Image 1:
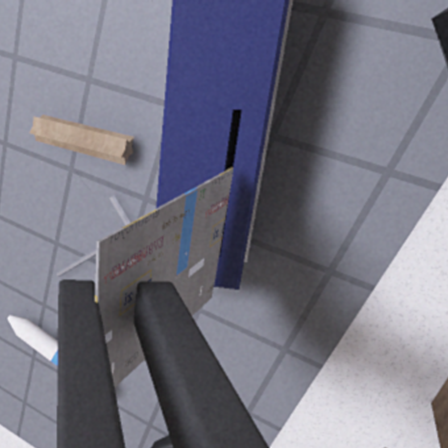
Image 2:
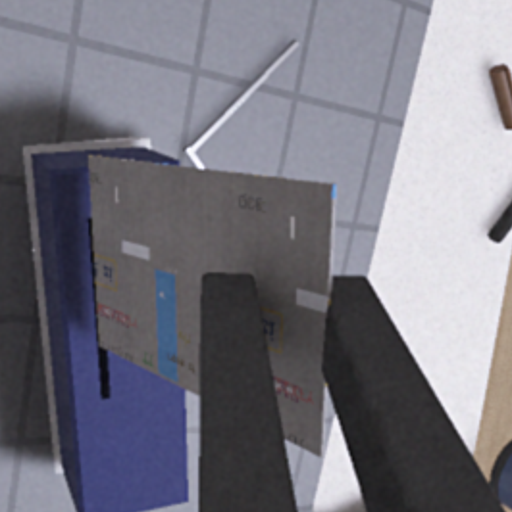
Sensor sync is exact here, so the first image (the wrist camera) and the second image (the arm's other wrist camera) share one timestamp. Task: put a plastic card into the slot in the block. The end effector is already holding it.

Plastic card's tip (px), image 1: [221, 237]
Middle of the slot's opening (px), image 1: [226, 188]
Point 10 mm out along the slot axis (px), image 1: [224, 195]
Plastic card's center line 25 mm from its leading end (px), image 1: [192, 258]
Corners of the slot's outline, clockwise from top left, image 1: [232, 109], [242, 109], [220, 257], [212, 257]
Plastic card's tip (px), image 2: [95, 254]
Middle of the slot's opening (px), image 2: [99, 312]
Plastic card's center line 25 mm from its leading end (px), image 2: [145, 270]
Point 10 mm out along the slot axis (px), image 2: [107, 323]
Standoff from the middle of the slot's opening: 3.0 mm
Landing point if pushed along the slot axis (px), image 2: [92, 251]
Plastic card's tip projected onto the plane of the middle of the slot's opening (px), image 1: [221, 234]
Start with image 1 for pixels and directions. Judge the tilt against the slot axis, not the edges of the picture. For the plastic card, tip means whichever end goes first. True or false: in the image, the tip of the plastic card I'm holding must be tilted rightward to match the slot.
False
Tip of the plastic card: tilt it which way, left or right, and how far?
18.5° to the left
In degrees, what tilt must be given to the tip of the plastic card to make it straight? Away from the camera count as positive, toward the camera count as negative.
+3.4°
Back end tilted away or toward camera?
away
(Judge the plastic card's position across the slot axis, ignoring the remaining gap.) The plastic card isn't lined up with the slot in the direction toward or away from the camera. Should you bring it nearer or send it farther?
Nearer
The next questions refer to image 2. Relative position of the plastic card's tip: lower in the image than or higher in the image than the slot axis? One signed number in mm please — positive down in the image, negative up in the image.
-18.3
